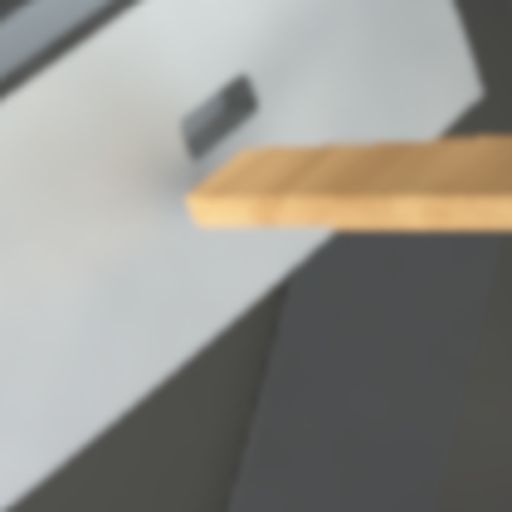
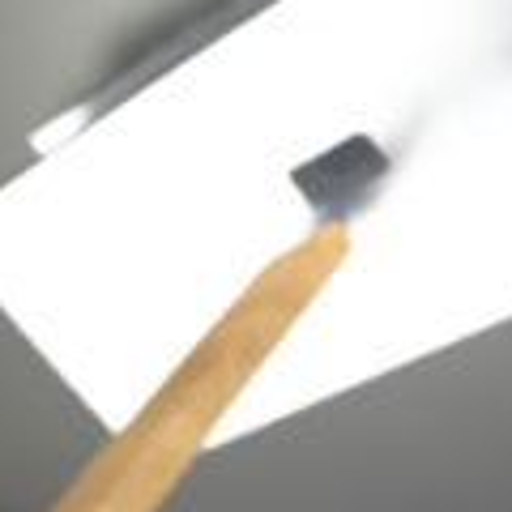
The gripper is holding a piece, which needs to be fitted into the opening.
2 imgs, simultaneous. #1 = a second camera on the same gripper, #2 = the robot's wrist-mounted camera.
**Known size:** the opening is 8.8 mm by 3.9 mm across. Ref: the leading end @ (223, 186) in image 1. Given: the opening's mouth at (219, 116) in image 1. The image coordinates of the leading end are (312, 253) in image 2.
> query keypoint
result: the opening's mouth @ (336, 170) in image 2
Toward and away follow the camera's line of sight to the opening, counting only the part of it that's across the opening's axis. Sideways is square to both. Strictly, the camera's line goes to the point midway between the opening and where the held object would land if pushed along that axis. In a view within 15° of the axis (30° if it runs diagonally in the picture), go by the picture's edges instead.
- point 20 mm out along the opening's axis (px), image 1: (400, 128)
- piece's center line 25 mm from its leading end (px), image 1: (451, 182)
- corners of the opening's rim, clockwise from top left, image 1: (176, 123), (246, 68), (261, 109), (192, 164)
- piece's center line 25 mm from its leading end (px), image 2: (140, 462)
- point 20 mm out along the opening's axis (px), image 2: (219, 345)
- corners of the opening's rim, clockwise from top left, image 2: (279, 172), (362, 125), (395, 168), (311, 212)
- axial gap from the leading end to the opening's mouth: 3 mm
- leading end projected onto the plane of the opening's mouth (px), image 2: (326, 231)
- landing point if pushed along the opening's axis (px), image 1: (200, 183)
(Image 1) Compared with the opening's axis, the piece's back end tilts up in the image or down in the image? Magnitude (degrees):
up, 5 degrees
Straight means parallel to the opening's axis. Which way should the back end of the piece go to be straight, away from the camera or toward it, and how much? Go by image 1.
Away from the camera, 3 degrees.
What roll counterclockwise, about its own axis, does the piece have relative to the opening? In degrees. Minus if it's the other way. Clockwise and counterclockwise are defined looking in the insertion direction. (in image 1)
0
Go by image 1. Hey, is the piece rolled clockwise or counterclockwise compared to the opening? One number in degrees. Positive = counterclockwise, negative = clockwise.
0
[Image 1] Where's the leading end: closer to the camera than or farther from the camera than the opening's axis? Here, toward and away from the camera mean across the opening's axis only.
closer
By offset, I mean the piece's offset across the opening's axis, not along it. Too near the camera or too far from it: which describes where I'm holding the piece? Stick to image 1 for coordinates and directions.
Too near the camera.
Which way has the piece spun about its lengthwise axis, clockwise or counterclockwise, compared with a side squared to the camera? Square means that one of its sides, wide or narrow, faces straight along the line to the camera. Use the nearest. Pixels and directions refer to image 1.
counterclockwise
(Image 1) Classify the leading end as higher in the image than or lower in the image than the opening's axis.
lower
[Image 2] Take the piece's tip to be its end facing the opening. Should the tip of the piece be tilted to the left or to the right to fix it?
The tip should be tilted to the left.
